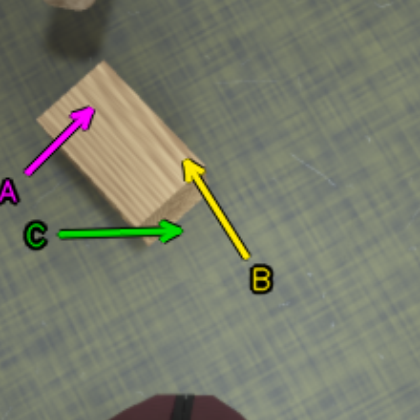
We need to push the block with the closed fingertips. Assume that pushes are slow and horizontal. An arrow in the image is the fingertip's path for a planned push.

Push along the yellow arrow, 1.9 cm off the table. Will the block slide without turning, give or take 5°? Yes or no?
No
